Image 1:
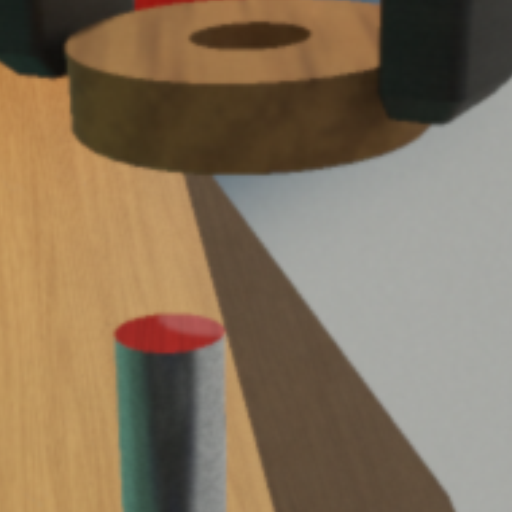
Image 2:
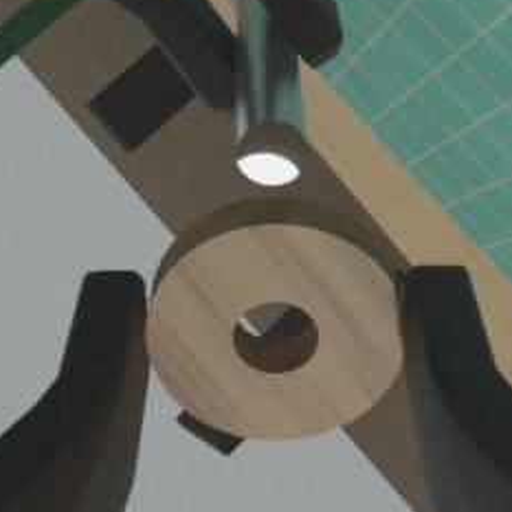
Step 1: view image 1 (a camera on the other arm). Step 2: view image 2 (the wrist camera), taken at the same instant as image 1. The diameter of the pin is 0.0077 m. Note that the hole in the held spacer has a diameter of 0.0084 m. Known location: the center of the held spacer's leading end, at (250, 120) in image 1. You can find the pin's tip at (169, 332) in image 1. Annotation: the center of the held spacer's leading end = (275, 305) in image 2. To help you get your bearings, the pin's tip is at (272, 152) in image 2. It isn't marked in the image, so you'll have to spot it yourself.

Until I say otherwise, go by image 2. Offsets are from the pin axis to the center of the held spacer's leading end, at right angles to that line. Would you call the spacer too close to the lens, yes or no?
No

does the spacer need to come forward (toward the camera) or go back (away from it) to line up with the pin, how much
forward, 11 mm

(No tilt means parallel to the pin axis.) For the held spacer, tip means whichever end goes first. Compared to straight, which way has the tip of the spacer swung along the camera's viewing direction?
Away from the camera

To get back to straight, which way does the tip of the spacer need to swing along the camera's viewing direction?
Toward the camera

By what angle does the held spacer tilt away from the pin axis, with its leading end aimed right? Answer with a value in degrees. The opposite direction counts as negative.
1

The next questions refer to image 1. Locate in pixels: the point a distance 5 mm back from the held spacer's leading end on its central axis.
(250, 48)

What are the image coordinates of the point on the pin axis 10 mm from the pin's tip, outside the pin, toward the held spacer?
(165, 189)

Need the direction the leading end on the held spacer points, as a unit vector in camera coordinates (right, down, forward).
[0.05, 0.87, 0.50]

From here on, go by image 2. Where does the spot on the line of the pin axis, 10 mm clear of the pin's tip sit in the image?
(275, 201)

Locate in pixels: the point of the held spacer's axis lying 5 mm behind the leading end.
(275, 333)

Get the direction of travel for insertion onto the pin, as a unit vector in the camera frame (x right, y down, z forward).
[0.00, -0.52, 0.85]

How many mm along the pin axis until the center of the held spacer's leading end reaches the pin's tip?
12 mm

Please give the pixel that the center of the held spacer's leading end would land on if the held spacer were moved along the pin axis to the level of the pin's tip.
(272, 239)

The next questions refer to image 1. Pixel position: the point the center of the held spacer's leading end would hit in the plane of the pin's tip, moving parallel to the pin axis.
(251, 286)
